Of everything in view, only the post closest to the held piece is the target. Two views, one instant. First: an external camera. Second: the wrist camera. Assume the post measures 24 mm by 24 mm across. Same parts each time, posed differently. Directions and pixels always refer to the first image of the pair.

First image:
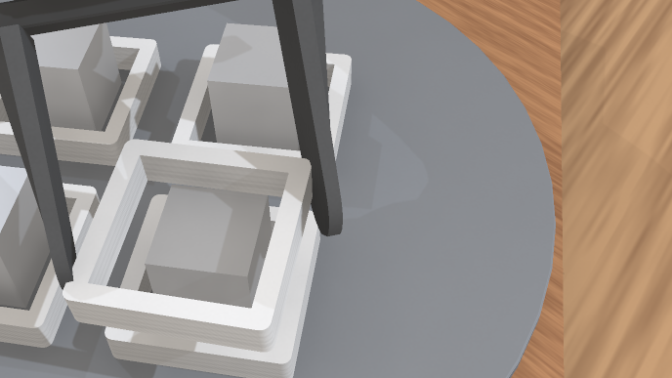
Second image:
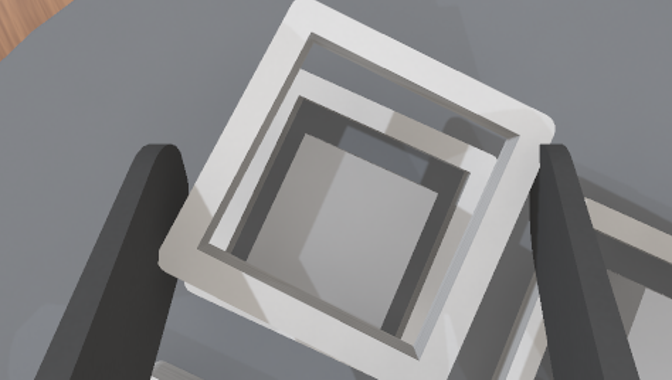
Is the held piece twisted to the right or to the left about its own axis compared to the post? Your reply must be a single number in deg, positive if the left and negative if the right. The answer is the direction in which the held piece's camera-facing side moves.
+2
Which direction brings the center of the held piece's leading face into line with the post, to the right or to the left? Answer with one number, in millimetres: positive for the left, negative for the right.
-3.2
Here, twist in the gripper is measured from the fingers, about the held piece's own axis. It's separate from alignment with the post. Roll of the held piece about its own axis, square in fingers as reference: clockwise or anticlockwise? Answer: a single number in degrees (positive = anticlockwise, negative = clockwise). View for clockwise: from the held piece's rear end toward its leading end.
-26
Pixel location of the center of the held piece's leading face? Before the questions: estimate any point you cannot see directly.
(198, 250)
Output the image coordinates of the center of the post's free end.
(207, 228)

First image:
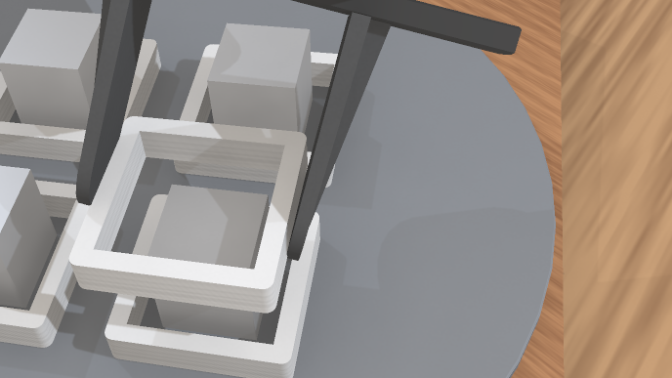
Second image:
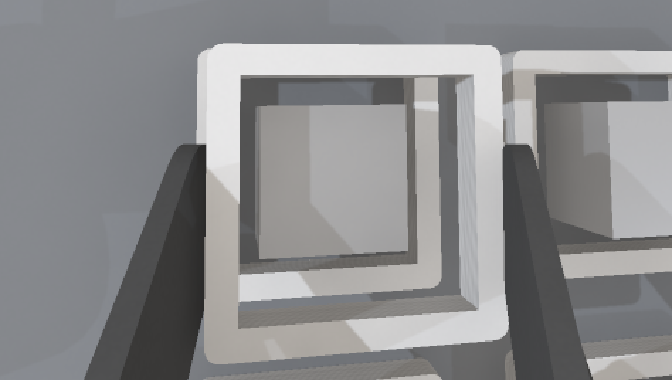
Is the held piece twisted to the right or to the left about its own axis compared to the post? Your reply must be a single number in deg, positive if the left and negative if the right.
0
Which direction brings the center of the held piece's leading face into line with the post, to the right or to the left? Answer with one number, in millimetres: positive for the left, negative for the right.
-1.9
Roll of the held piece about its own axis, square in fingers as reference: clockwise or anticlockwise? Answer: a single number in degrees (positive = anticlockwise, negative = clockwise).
+1
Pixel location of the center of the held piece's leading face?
(198, 221)
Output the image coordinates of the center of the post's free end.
(207, 228)

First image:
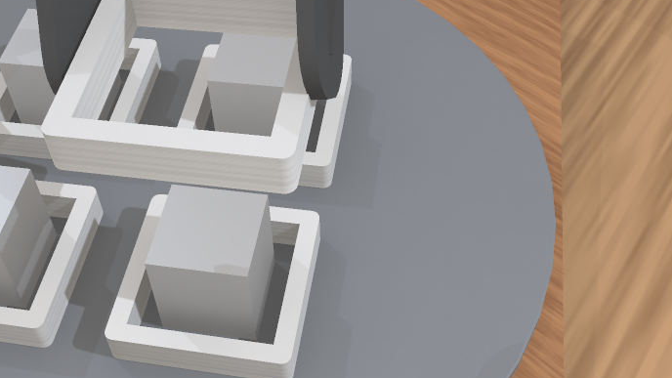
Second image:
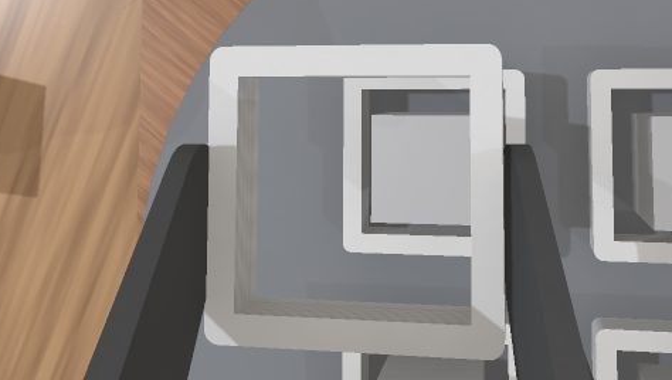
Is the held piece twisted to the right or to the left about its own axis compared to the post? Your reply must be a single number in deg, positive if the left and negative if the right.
0
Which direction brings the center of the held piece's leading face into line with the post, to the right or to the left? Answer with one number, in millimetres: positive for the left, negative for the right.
+3.5
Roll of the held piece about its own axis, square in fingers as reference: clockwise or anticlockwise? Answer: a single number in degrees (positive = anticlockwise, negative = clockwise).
0
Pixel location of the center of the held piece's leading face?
(200, 93)
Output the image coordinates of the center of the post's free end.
(207, 228)
